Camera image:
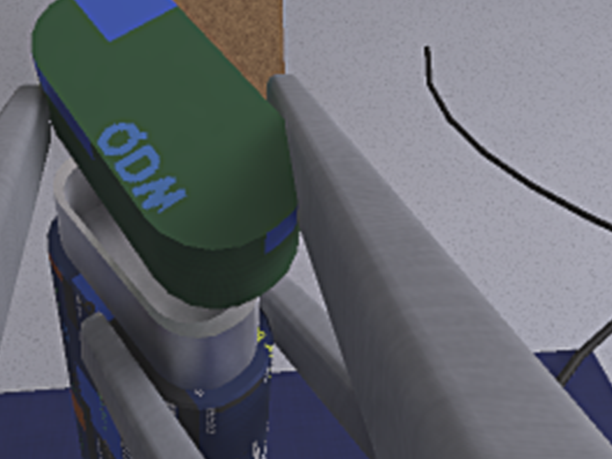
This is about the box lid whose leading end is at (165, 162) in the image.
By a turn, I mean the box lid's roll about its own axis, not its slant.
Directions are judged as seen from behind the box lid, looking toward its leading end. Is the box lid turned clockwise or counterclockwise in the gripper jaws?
counterclockwise
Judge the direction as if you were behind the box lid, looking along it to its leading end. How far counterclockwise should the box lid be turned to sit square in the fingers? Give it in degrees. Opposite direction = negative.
-31
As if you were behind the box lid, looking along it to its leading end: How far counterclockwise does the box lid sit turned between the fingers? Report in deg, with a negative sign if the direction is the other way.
31
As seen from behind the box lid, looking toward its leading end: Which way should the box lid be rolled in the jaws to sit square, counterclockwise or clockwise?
clockwise
